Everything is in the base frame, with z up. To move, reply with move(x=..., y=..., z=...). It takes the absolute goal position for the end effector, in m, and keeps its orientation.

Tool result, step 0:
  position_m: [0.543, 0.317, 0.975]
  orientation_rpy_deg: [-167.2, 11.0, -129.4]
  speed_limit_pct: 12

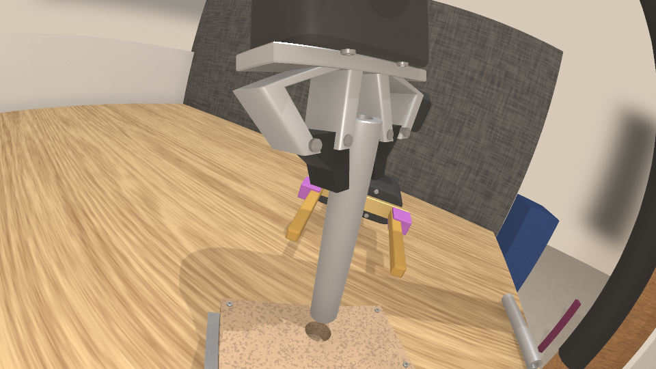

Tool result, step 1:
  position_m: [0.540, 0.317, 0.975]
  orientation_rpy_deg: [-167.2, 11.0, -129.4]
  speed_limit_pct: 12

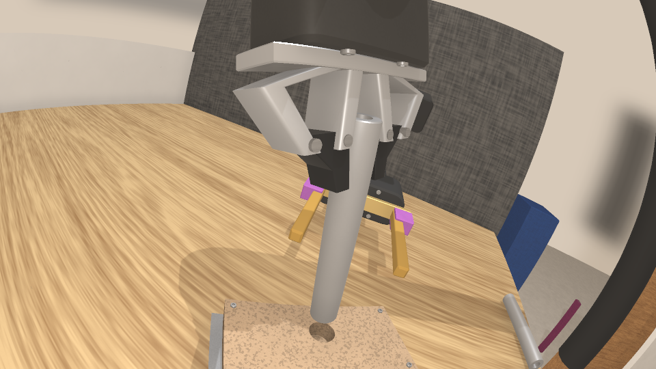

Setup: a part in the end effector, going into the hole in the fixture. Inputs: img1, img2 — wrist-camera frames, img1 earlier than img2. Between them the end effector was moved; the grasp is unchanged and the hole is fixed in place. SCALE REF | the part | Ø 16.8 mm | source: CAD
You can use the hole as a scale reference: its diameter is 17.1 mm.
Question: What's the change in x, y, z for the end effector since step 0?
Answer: [-0.003, 0.000, 0.000]
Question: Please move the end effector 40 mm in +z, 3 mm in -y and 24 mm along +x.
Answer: move(x=0.564, y=0.314, z=1.015)
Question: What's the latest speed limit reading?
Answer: 12%
